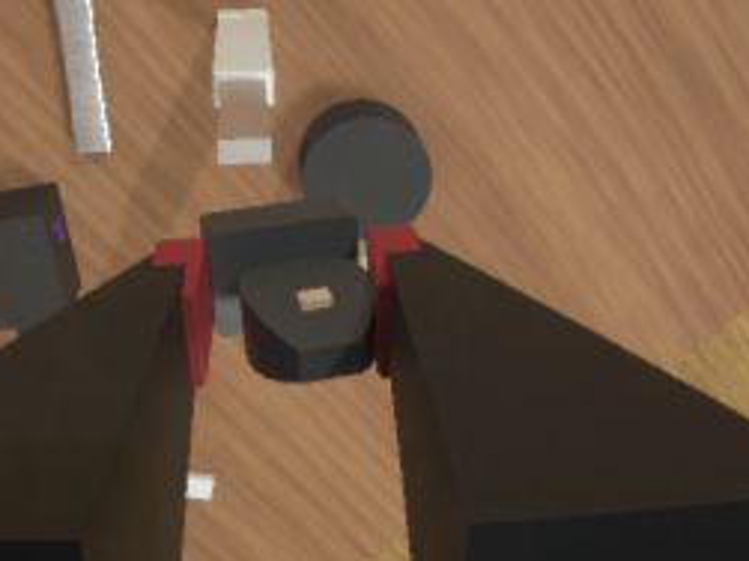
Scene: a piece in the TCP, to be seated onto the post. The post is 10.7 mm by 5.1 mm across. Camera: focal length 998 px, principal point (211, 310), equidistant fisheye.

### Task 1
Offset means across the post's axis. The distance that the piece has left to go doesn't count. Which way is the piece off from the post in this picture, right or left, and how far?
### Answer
Right, 4 mm
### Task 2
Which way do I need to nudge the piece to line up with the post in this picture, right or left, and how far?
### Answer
Left, 4 mm
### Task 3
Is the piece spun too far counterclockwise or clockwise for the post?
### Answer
Counterclockwise
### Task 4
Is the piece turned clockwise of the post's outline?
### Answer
No.
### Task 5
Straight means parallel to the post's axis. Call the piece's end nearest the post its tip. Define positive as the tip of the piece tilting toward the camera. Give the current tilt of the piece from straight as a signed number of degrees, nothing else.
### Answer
-2
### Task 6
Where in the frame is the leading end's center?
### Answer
(274, 253)
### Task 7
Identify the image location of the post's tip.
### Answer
(244, 151)
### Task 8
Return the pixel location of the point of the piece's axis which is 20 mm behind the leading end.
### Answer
(303, 309)
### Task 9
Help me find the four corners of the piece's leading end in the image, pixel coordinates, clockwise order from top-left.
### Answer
(198, 213), (341, 193), (346, 291), (209, 312)
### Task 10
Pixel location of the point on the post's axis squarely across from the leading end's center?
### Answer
(246, 255)
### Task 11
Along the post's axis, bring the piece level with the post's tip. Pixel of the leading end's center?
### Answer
(266, 149)
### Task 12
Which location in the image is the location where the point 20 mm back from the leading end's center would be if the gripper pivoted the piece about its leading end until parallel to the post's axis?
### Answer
(279, 316)
